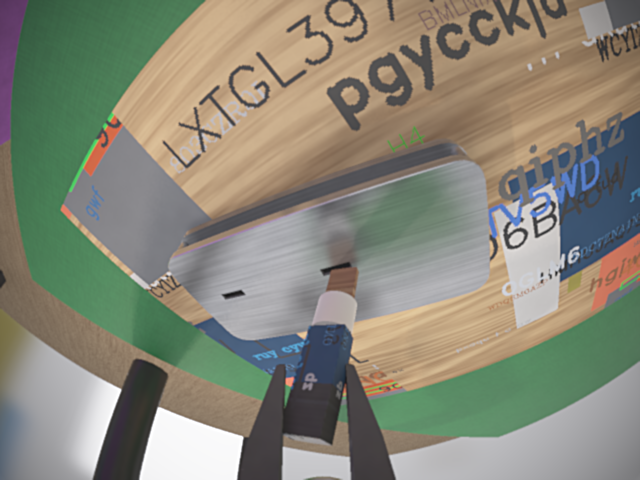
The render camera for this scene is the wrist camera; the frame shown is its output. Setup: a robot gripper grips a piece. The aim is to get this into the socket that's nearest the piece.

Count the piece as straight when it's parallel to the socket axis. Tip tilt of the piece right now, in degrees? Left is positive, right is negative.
-9.1°
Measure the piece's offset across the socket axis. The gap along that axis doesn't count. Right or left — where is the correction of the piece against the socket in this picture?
Left
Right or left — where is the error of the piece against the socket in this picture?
Right
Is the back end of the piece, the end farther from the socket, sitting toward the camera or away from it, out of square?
Away from it
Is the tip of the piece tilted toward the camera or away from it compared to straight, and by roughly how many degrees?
Toward the camera, 2.0°
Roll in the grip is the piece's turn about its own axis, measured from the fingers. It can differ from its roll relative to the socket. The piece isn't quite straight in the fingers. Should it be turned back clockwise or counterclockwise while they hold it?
It should be turned back clockwise, 23.7 degrees.
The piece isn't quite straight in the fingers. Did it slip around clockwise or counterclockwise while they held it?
It slipped around counterclockwise, 23.7 degrees.
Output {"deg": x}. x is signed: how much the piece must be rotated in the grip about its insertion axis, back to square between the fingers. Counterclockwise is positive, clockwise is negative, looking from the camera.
{"deg": -23.7}
